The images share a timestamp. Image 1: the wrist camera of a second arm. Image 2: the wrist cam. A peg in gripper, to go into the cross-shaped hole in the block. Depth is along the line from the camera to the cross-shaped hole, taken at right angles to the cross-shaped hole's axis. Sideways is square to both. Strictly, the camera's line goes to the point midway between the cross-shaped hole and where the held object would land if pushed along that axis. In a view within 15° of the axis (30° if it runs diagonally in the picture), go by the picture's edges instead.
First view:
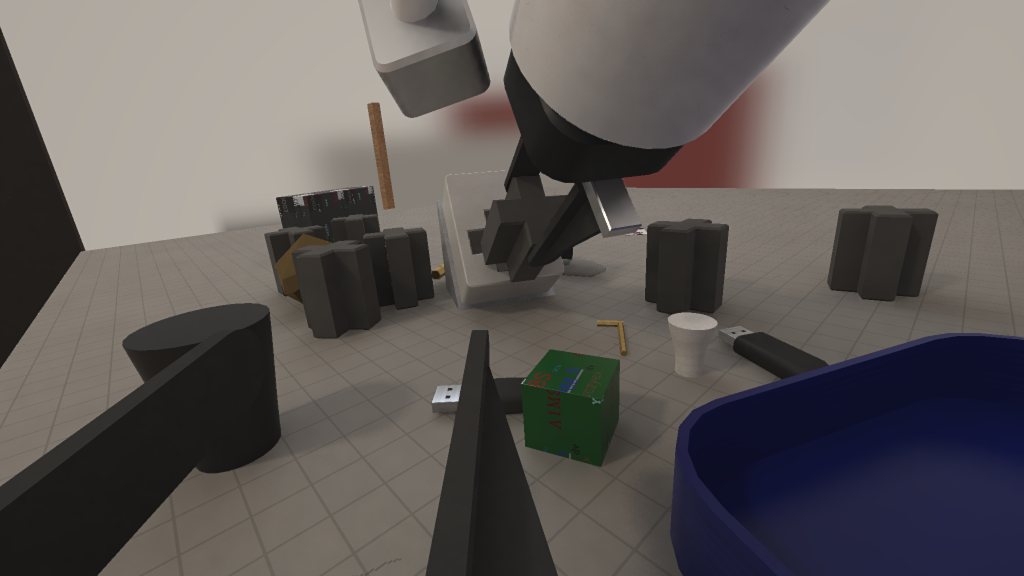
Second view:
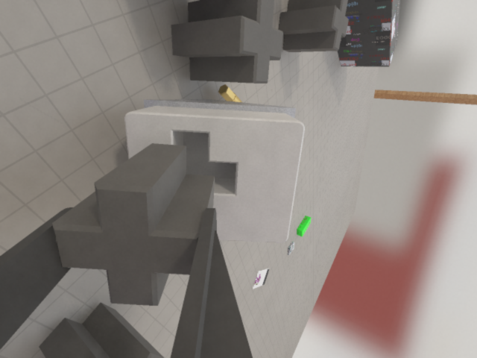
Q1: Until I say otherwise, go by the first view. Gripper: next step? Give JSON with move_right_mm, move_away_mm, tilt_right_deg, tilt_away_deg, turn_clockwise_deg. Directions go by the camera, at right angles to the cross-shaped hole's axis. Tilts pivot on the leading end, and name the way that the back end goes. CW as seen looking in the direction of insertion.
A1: {"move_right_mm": -9.5, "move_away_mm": 4.8, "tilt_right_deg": 0, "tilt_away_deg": 0, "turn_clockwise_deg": -1}
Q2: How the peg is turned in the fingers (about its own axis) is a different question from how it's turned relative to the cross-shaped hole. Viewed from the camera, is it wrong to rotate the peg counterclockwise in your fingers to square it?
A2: No
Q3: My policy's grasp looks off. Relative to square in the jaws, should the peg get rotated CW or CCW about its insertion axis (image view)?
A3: CCW
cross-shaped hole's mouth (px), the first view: x=503, y=238
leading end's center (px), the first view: x=515, y=251
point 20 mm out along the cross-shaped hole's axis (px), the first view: x=510, y=222
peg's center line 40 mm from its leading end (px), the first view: x=531, y=217
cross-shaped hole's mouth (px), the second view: x=190, y=177
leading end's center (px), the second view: x=170, y=186
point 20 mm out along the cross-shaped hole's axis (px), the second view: x=181, y=195
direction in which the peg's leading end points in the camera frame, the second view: [0.00, -0.36, 0.93]
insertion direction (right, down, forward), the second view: [0.00, -0.36, 0.93]
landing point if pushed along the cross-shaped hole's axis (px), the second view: x=170, y=186
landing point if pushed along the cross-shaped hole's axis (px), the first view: x=515, y=251
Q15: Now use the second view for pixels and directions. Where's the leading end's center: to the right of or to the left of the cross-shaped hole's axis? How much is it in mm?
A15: left, 5.7 mm
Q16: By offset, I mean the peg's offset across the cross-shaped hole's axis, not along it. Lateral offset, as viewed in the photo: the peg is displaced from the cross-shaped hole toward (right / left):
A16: Left
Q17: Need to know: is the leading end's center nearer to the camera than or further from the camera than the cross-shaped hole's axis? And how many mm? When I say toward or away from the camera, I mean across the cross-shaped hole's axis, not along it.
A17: further, 8.9 mm
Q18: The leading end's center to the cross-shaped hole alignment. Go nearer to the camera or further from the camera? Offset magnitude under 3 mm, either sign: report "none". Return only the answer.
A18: nearer
